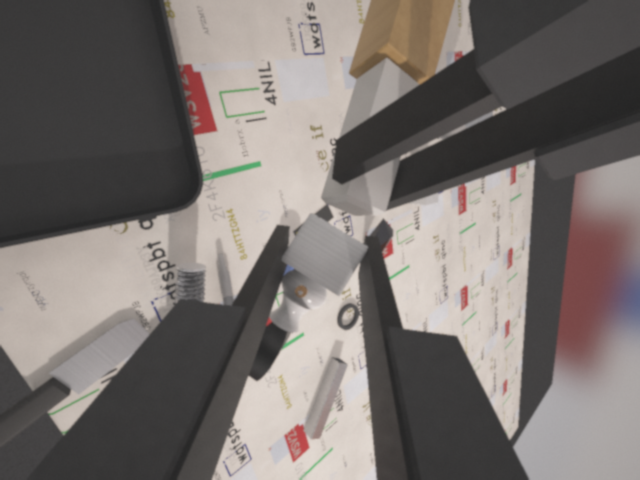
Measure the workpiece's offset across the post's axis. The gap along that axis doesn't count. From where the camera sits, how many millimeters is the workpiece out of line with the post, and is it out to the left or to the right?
2.2 mm, to the left
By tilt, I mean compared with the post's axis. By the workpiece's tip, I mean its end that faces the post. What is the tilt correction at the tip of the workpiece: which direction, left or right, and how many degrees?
Left, 15°
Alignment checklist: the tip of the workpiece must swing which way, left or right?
left
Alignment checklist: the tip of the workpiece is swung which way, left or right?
right
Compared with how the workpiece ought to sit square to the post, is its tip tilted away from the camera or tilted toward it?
Away from the camera
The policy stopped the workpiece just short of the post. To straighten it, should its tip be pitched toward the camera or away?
Its tip should be pitched toward the camera.
